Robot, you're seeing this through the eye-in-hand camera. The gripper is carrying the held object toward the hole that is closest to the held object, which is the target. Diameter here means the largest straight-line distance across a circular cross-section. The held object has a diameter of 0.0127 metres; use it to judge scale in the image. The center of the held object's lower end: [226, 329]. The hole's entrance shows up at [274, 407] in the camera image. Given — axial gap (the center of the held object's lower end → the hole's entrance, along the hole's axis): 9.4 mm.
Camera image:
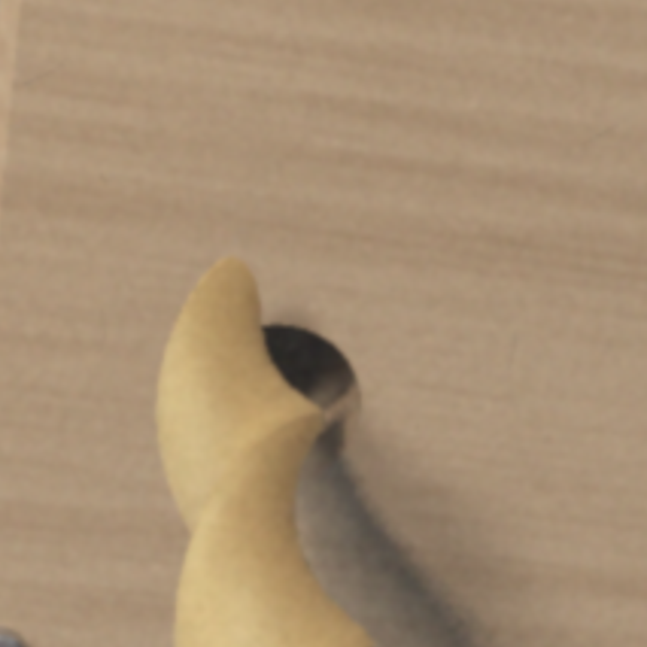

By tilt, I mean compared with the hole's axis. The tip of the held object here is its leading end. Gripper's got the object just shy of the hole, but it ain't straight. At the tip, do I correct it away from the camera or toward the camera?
Away
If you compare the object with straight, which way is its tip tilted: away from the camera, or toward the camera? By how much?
Toward the camera, 2 degrees
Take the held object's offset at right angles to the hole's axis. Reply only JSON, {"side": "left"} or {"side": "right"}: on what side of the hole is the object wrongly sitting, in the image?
{"side": "left"}
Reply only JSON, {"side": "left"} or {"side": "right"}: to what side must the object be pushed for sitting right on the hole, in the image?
{"side": "right"}
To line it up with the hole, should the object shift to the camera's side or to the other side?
the other side
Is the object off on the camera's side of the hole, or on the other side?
the camera's side
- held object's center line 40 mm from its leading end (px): [264, 581]
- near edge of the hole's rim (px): [260, 325]
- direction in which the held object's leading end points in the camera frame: [-0.09, -0.59, 0.80]
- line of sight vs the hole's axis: 25°
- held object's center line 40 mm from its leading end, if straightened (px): [263, 563]
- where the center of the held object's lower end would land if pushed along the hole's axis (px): [220, 286]
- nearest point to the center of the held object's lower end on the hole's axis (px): [283, 453]
